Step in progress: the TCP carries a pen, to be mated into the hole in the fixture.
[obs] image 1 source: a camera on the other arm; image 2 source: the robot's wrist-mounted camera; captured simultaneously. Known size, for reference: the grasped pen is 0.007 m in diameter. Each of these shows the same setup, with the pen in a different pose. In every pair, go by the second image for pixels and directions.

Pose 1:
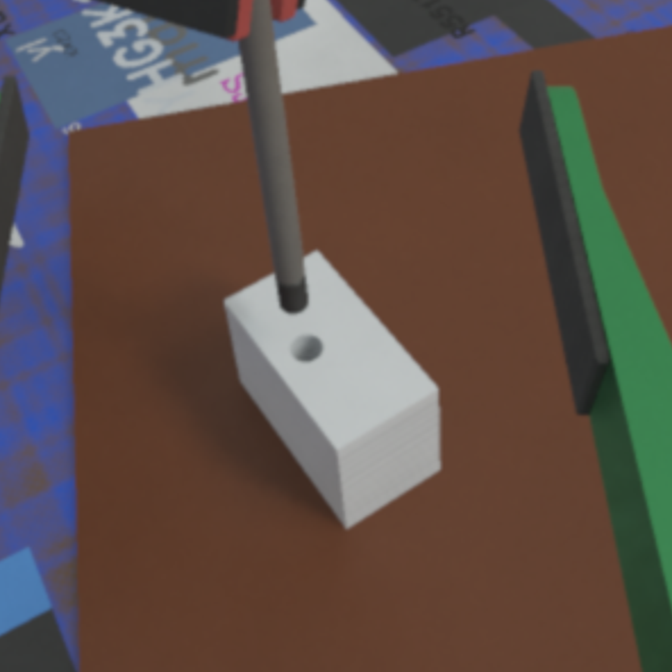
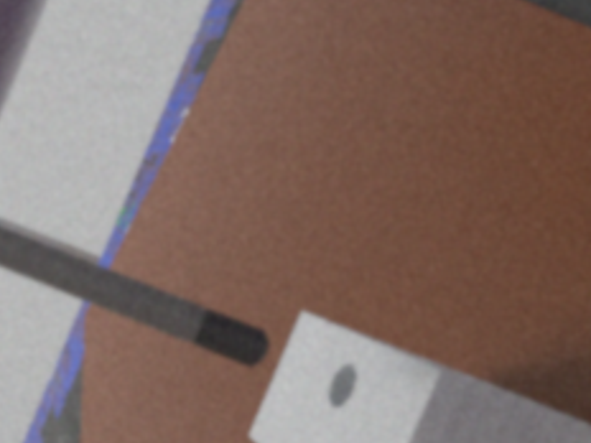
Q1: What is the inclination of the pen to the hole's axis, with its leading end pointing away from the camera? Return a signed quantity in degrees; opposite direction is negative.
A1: 0

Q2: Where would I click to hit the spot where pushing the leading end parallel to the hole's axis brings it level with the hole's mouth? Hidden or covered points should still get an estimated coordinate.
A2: [348, 385]

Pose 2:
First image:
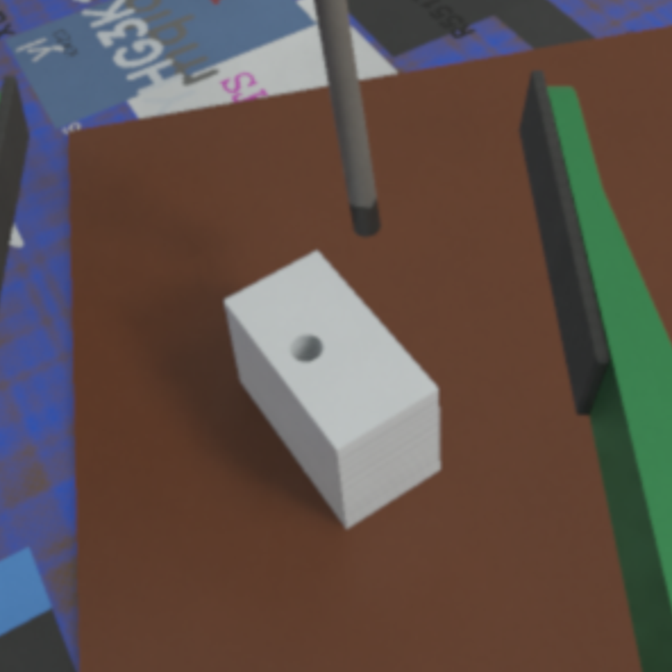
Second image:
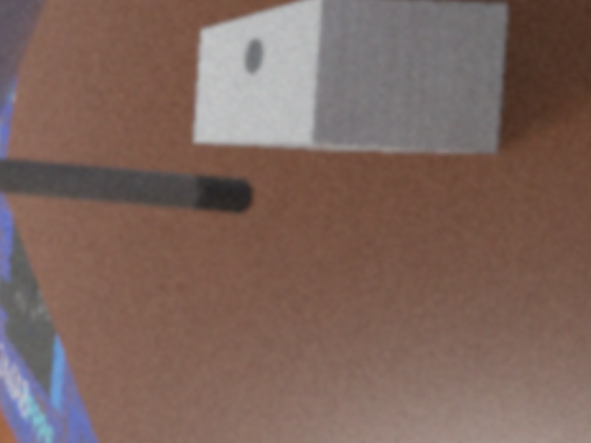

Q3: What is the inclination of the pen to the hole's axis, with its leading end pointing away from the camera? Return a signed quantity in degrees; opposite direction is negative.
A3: 4

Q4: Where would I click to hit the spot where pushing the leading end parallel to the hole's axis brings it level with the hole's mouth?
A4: [285, 198]

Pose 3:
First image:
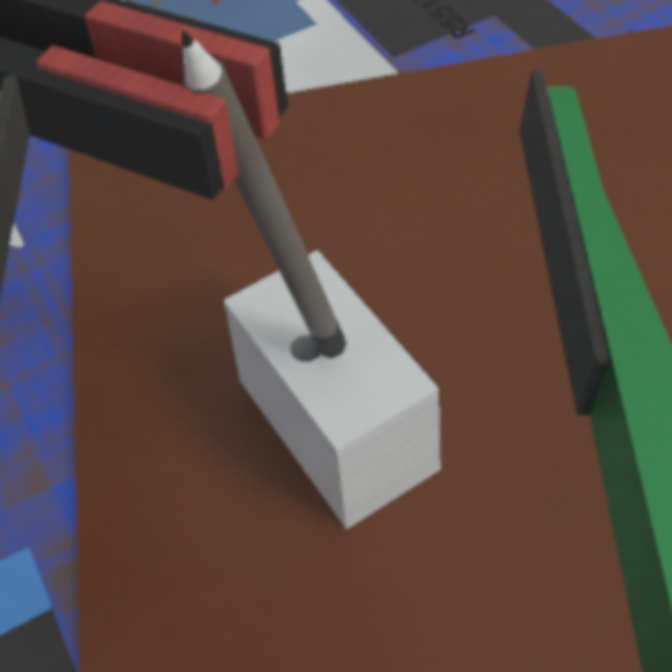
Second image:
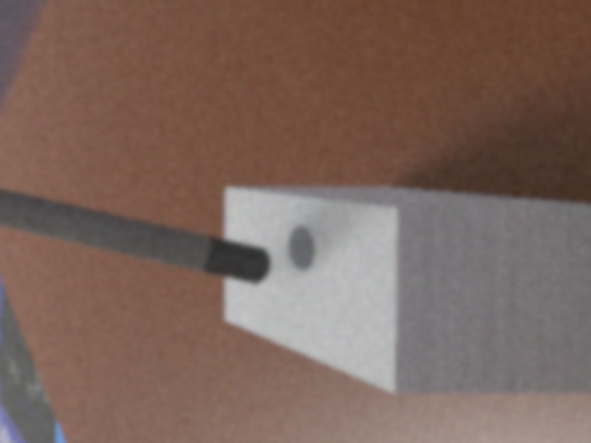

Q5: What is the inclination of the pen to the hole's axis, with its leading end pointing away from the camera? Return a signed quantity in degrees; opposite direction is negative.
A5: -3

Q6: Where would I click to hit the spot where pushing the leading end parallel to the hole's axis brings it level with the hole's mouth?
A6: [283, 267]

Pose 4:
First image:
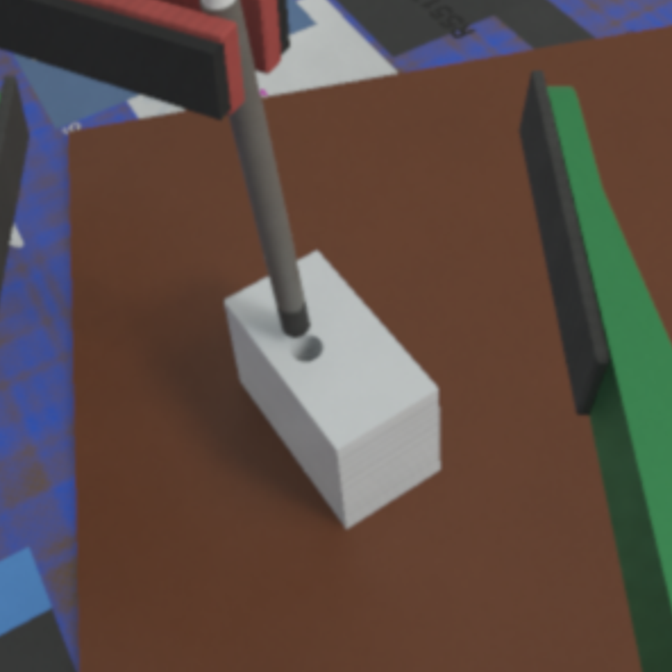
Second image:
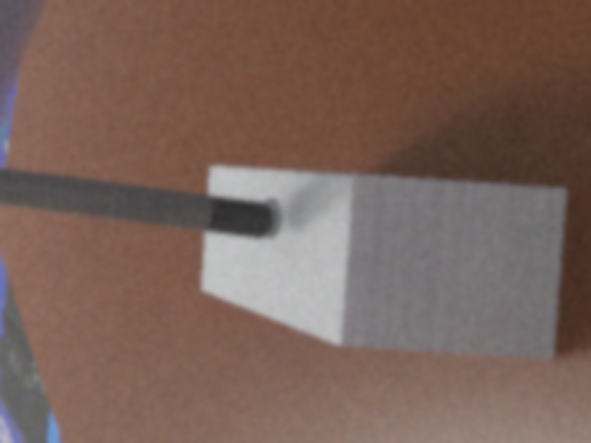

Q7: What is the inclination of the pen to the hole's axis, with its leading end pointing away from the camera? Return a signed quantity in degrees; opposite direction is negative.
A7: -2

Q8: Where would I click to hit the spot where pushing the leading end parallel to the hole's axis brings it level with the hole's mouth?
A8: [283, 222]

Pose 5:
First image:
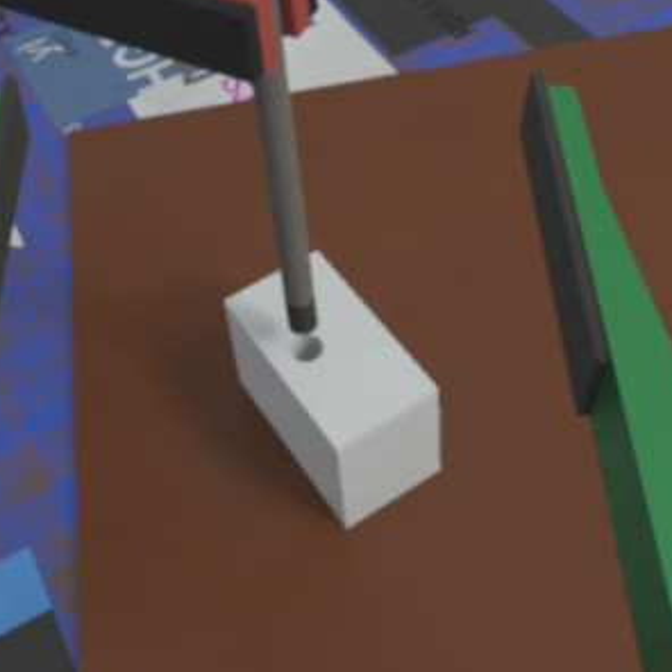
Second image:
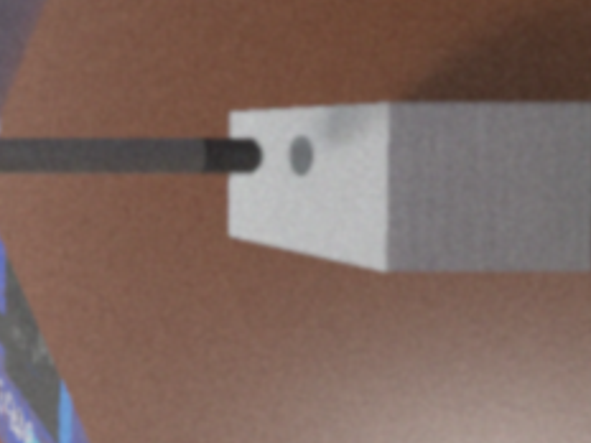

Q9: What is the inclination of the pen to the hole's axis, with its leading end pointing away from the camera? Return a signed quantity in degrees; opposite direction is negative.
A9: 0

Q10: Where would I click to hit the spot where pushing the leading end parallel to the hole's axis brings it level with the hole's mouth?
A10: [300, 155]

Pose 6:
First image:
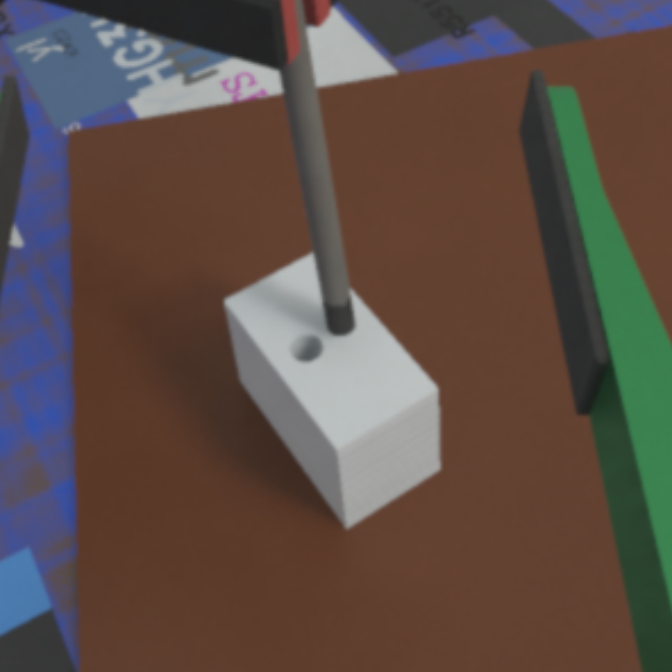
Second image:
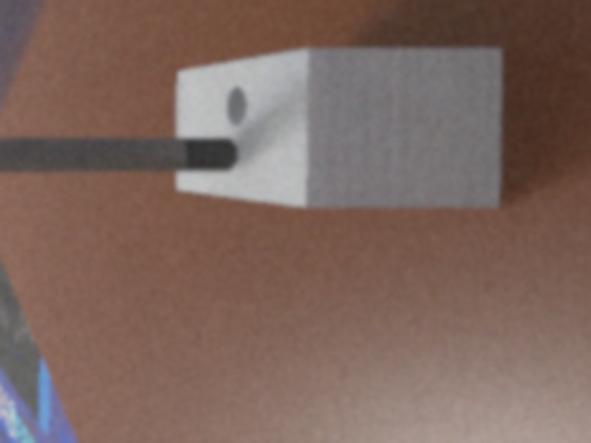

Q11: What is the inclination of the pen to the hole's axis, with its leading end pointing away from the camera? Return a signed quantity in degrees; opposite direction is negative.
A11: 6

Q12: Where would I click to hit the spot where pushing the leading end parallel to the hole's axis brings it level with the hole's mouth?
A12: [234, 154]
